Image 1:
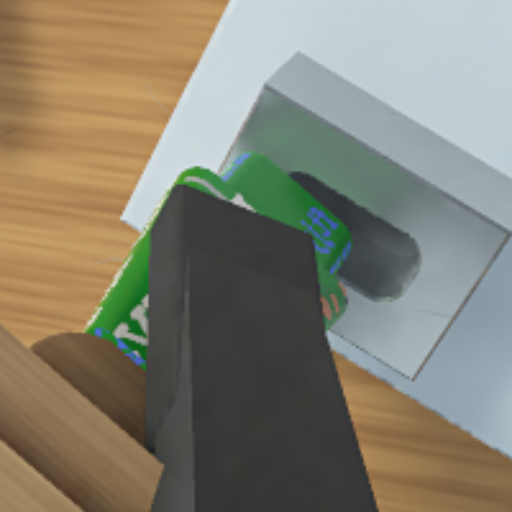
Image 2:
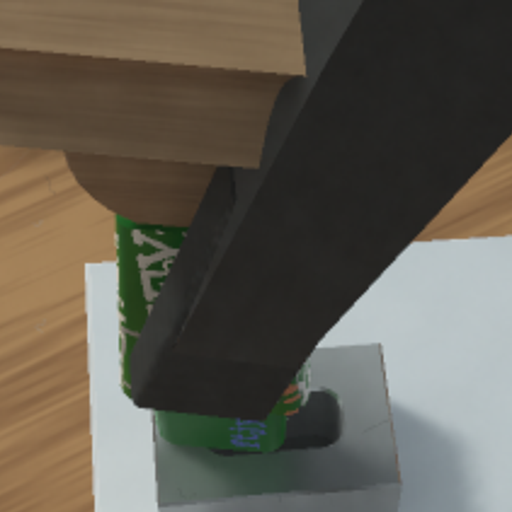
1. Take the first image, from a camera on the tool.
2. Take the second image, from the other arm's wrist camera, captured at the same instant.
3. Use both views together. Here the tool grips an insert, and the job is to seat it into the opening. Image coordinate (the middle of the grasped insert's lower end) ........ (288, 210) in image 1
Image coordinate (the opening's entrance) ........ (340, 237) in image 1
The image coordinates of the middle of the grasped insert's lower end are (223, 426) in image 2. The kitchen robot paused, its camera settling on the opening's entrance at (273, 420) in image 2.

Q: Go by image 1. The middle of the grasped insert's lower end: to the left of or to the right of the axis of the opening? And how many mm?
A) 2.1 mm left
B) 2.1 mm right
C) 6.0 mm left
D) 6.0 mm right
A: C
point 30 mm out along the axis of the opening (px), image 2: (266, 284)
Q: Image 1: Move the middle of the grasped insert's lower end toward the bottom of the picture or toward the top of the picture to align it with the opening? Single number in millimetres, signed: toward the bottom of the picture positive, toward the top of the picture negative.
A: 2.5
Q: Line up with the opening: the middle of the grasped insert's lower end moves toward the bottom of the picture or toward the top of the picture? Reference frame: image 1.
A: down
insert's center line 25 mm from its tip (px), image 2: (208, 322)
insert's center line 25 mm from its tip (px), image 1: (214, 302)
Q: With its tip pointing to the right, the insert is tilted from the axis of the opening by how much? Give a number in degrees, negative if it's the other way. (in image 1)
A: 1.0
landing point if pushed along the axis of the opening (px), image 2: (223, 427)
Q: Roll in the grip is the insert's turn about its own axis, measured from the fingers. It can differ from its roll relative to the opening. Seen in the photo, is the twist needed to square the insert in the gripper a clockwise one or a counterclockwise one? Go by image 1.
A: It's a counterclockwise twist.
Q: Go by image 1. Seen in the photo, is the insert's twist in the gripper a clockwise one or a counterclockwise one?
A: It's a clockwise twist.
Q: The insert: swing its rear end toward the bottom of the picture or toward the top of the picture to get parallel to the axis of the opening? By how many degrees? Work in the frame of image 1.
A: up, 1.2 deg
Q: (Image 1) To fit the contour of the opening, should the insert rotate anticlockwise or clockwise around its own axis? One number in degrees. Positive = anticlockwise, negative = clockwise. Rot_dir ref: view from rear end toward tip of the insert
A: 10.9
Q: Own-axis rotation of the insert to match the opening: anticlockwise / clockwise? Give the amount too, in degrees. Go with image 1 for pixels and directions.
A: anticlockwise, 10.9 deg
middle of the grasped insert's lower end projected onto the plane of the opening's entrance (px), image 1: (289, 209)
